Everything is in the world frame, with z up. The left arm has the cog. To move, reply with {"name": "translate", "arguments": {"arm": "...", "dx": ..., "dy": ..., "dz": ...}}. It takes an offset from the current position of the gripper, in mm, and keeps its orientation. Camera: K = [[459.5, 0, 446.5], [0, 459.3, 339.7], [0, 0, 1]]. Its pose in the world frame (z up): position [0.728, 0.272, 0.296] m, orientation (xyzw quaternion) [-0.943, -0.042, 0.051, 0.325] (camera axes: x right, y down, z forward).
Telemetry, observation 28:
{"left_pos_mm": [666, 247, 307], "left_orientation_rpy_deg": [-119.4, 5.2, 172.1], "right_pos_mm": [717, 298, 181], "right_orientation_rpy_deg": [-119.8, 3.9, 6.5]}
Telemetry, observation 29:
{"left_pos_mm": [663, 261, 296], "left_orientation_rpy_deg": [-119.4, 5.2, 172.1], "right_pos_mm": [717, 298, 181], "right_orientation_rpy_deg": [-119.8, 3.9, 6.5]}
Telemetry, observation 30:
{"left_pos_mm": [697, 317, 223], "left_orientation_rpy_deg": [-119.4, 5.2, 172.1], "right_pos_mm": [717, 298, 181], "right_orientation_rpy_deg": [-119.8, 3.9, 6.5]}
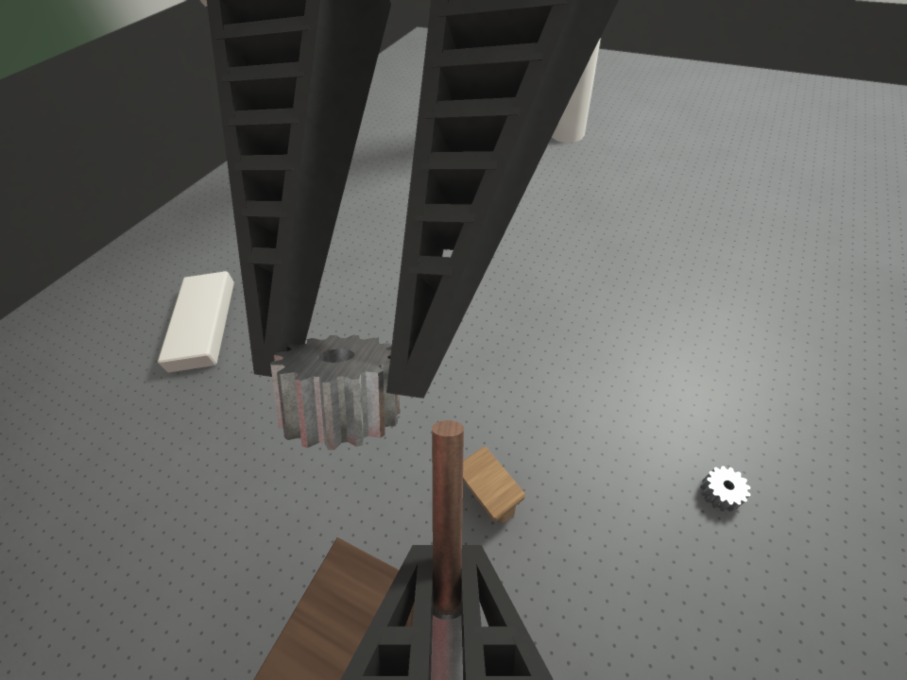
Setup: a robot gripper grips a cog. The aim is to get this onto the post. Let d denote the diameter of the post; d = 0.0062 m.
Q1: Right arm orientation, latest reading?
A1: [-119.8, 3.9, 6.5]
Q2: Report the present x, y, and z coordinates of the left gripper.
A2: [697, 317, 223]
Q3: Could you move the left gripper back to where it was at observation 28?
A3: {"name": "translate", "arguments": {"arm": "left", "dx": -31, "dy": -70, "dz": 84}}
